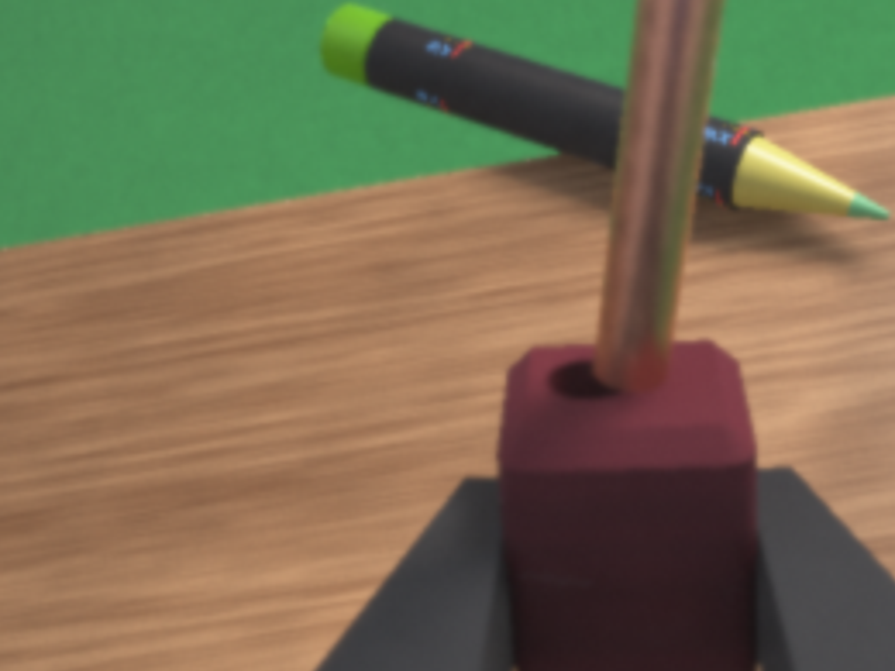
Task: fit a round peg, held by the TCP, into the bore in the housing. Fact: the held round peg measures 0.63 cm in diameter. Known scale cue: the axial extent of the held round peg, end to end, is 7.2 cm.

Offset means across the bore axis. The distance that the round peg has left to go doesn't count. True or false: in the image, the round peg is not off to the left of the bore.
True
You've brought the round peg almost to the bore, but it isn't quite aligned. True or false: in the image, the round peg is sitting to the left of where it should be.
False
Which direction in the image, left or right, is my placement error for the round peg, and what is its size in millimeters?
Right, 3.4 mm
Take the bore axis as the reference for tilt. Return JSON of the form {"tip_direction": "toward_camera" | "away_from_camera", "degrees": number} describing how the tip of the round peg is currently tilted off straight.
{"tip_direction": "away_from_camera", "degrees": 5.7}
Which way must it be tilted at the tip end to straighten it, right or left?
right
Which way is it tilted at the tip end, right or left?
left
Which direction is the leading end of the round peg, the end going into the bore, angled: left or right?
left
